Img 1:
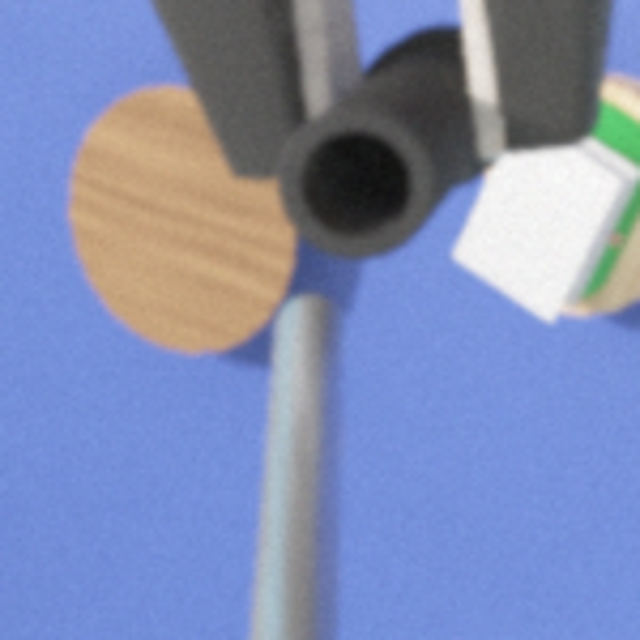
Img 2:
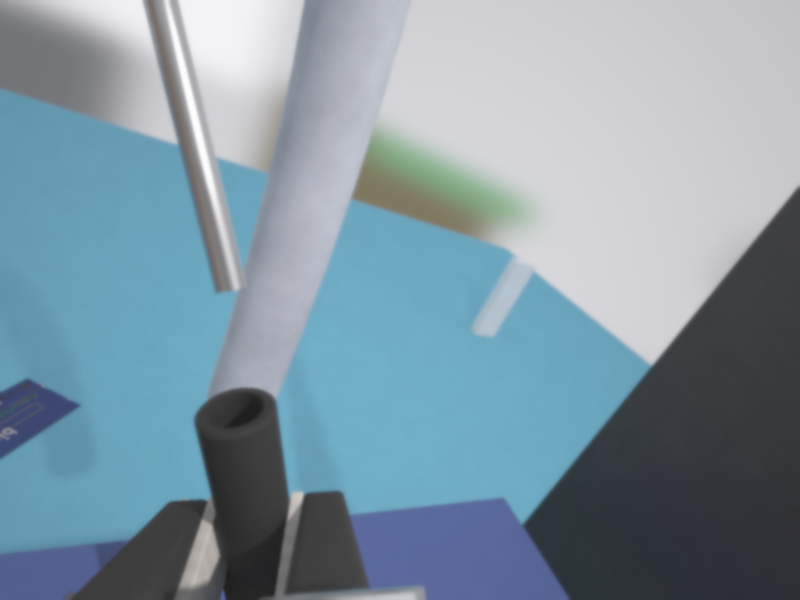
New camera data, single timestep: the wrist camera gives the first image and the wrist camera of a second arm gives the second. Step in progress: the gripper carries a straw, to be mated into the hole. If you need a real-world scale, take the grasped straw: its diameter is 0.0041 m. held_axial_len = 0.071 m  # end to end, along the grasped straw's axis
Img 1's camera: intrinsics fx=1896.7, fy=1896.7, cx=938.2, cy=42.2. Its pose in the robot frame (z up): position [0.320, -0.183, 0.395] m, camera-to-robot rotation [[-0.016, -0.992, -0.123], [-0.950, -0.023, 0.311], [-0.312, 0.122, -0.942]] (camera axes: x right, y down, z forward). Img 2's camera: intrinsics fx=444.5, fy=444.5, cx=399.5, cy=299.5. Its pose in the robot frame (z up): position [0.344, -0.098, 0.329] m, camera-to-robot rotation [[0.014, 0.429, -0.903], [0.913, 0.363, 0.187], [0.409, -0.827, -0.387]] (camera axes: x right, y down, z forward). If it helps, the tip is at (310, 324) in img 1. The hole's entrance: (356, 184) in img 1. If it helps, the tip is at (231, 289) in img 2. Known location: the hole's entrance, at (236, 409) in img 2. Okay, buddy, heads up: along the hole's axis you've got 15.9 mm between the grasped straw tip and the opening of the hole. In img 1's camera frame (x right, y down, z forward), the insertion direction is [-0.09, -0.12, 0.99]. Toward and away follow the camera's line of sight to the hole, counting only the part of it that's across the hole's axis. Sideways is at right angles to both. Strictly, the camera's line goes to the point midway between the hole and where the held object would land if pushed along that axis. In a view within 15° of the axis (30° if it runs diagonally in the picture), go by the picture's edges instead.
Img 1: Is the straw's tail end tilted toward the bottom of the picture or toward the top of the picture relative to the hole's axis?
Down

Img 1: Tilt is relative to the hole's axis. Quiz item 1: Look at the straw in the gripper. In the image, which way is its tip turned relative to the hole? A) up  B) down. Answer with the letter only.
A

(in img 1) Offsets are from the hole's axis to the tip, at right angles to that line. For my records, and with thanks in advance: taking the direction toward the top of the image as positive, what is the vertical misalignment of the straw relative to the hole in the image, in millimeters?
-5.8 mm

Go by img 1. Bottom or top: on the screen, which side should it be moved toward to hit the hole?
top

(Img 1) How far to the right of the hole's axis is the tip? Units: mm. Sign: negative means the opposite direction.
0.3

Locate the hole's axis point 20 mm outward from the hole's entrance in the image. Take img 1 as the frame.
(286, 249)

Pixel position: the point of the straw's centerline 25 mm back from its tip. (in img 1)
(298, 568)

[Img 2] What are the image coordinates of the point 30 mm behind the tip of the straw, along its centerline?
(174, 58)

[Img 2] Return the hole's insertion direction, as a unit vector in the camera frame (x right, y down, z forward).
[-0.01, 0.90, 0.43]

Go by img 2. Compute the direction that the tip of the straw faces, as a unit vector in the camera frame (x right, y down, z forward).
[0.17, 0.97, 0.17]

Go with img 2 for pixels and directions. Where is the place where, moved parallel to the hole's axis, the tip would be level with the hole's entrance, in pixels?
(246, 384)

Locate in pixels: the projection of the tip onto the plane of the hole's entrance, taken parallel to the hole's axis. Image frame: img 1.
(363, 264)
